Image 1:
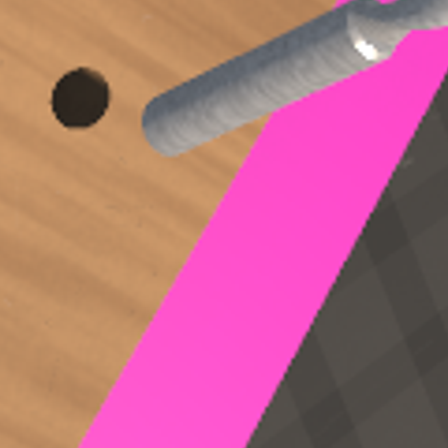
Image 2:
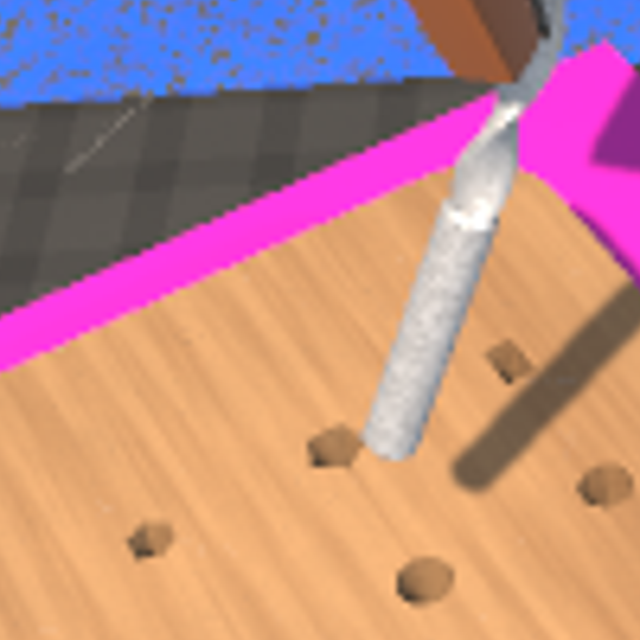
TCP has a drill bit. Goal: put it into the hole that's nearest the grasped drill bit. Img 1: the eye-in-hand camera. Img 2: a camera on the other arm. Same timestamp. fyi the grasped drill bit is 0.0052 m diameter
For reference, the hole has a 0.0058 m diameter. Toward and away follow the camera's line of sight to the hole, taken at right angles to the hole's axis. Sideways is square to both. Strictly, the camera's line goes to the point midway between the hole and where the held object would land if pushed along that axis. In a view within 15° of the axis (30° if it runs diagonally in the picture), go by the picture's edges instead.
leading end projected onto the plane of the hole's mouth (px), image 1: [79, 98]
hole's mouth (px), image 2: [425, 580]
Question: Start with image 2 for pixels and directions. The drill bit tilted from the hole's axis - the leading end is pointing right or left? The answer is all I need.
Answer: left
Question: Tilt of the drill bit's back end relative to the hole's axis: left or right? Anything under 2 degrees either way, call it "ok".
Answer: right
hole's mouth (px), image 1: [80, 98]
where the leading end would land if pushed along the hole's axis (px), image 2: [424, 580]
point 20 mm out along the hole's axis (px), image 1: [162, 126]
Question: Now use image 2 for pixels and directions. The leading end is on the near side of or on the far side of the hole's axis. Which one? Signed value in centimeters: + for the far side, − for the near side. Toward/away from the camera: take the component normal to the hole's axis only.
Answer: 0.00
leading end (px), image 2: [388, 445]
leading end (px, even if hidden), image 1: [163, 127]
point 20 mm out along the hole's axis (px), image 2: [390, 448]
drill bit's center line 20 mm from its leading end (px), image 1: [318, 53]
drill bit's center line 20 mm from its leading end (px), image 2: [450, 269]
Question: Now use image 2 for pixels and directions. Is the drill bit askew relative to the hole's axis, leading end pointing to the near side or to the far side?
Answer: near side
